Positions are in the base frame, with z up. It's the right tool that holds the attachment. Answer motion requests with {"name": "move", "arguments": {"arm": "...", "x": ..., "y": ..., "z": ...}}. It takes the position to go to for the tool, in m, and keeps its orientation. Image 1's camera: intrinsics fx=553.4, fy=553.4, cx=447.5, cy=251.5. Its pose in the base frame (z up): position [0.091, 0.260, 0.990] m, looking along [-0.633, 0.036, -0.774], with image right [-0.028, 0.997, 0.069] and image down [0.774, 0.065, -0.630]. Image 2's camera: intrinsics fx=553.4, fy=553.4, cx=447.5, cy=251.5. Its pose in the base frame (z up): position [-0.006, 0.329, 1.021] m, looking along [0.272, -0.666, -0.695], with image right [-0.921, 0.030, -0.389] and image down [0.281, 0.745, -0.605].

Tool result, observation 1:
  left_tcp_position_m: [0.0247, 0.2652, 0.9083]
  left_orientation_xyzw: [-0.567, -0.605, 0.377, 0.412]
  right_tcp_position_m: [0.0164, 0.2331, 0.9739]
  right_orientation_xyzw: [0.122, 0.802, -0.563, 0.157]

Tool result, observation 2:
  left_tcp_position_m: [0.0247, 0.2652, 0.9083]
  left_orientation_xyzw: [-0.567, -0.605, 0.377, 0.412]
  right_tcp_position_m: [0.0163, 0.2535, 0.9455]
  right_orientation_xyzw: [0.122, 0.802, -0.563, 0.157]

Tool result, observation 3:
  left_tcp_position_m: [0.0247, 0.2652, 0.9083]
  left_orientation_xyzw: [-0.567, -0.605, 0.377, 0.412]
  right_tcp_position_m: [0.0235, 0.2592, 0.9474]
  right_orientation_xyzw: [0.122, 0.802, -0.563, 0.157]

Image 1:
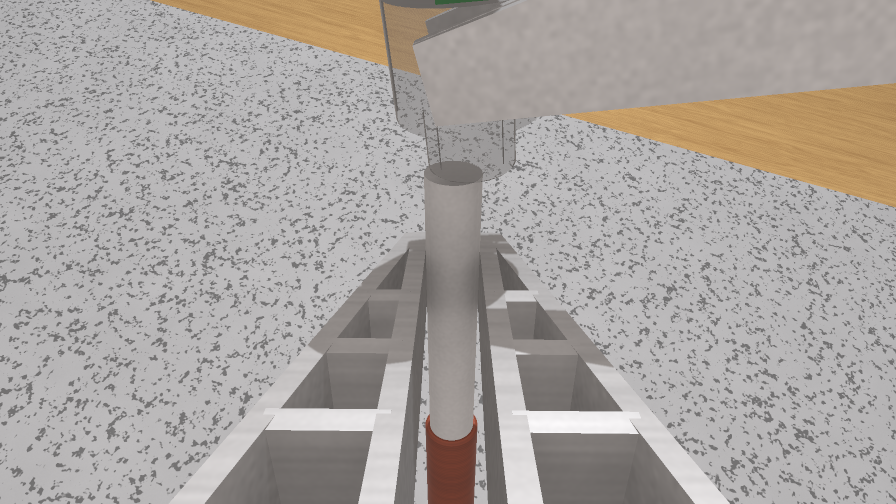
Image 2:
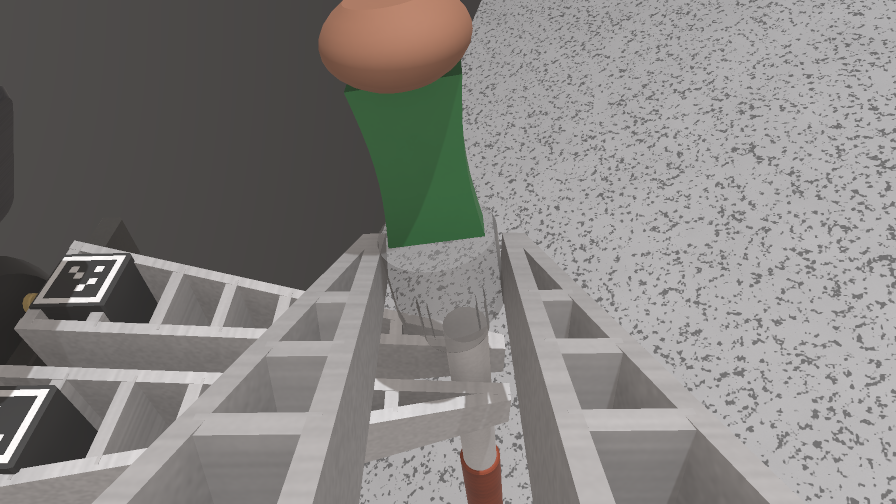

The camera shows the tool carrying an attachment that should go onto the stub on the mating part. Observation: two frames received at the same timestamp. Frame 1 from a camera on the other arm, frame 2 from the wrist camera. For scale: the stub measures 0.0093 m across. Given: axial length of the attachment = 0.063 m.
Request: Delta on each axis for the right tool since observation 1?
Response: [0.0071, 0.0261, -0.0265]

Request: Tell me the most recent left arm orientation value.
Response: [-0.567, -0.605, 0.377, 0.412]
